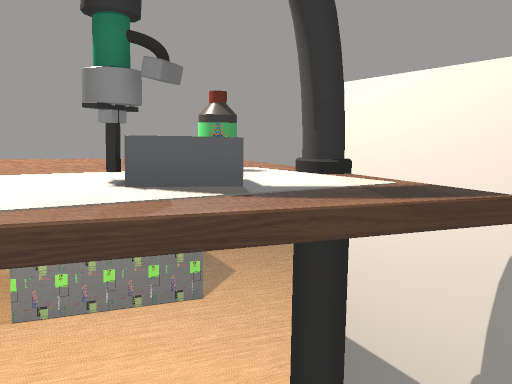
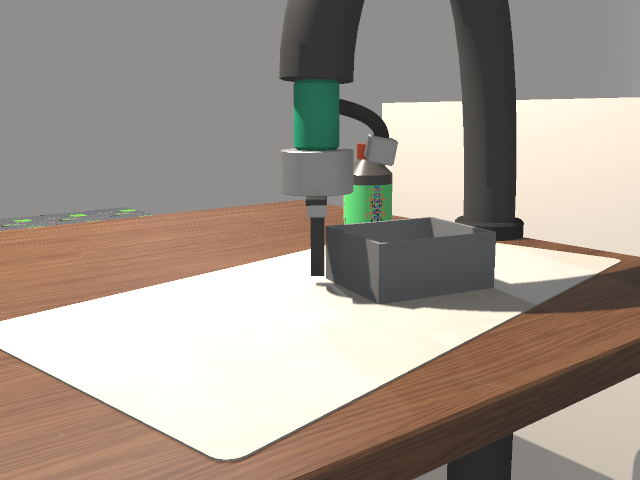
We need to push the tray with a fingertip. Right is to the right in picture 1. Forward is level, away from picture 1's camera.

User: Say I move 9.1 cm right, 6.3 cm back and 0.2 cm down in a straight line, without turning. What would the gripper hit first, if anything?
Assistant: The tray
